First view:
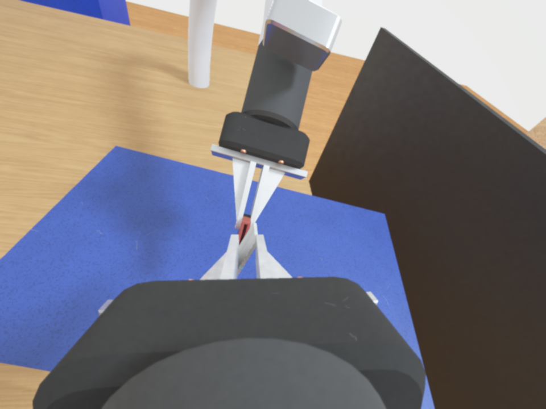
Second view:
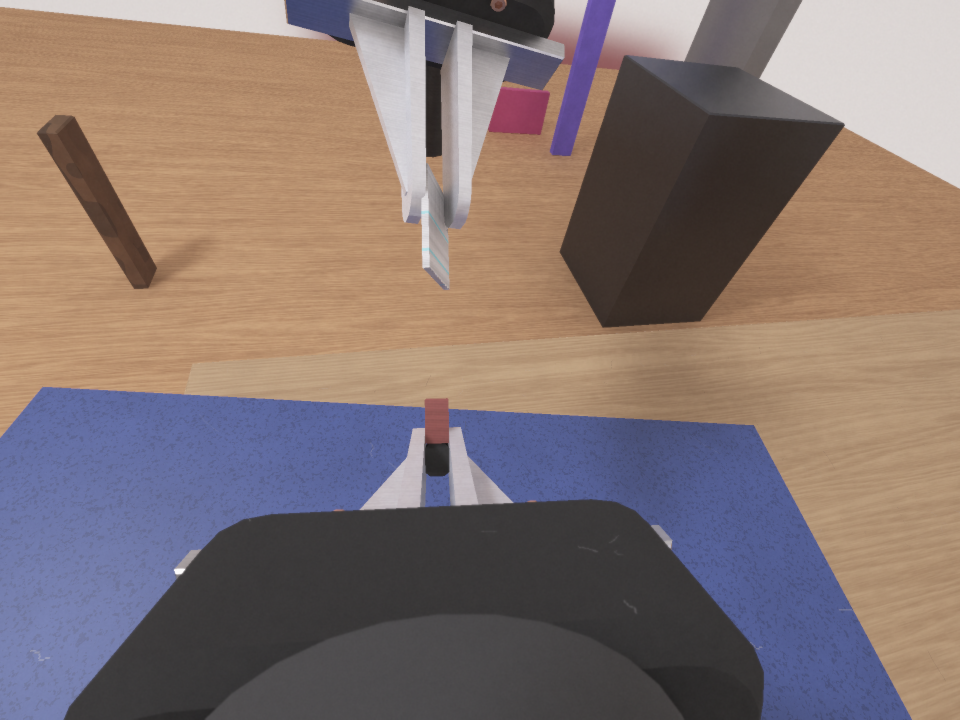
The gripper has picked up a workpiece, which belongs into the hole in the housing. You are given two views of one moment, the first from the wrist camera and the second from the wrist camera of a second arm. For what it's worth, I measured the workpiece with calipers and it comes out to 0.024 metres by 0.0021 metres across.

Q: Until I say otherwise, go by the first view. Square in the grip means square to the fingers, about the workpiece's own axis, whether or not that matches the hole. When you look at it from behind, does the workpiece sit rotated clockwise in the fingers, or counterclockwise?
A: clockwise
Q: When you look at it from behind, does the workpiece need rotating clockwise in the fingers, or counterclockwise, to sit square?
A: counterclockwise
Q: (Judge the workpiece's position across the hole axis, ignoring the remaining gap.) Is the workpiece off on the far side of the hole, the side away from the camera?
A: No
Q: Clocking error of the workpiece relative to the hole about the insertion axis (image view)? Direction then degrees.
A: CW 15.6 deg
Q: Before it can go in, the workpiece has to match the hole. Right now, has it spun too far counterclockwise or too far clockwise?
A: clockwise
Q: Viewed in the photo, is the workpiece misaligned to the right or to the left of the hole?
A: Right
